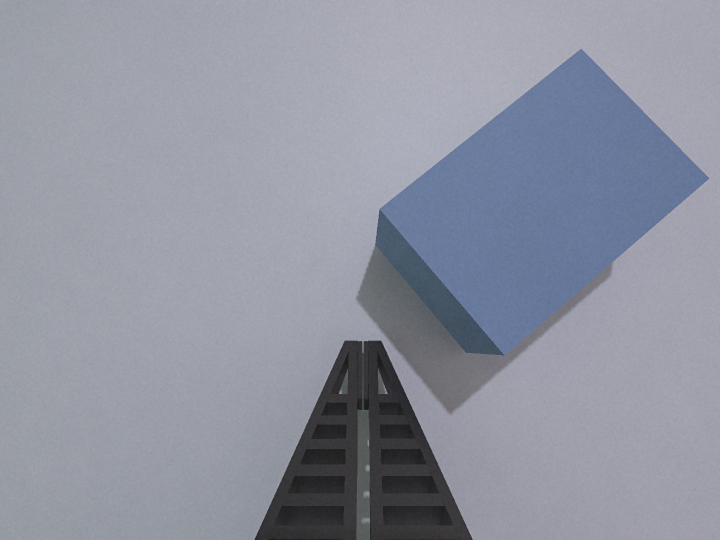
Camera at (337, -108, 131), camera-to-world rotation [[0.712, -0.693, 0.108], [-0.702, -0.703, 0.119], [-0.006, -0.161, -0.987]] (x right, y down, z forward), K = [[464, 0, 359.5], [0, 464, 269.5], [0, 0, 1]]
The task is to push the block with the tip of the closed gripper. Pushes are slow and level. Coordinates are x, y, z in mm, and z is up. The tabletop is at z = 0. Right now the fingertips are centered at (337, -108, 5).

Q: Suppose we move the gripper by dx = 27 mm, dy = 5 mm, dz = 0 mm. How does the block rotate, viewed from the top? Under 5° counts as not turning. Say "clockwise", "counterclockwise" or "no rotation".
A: clockwise

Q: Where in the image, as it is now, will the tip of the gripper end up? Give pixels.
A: (419, 263)

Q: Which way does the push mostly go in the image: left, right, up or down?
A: up

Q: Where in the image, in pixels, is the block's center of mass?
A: (517, 216)

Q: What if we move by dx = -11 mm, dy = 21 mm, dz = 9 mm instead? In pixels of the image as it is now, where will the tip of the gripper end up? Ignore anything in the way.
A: (272, 315)

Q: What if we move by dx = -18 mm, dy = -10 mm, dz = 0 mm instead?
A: (342, 422)
